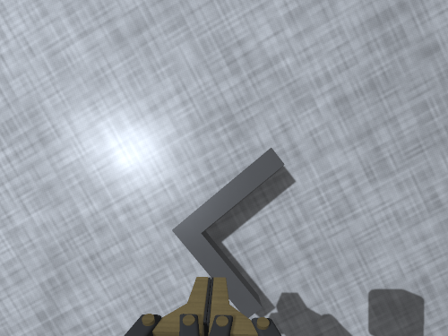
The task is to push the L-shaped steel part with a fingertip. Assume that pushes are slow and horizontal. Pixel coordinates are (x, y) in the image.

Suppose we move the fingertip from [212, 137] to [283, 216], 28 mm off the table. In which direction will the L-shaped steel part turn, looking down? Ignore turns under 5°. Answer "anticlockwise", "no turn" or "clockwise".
clockwise
